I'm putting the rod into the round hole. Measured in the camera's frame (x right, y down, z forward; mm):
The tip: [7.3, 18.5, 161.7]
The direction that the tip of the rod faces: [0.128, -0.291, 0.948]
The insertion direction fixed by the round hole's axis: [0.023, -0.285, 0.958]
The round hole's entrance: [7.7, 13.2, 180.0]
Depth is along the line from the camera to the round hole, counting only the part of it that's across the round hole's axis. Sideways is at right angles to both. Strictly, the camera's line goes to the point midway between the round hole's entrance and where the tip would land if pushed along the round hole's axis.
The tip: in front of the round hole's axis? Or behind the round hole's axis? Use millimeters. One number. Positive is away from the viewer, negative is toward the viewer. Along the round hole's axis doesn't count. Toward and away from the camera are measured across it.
-0.1

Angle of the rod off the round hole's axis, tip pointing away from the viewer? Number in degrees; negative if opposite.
0

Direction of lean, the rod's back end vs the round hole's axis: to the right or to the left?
Left
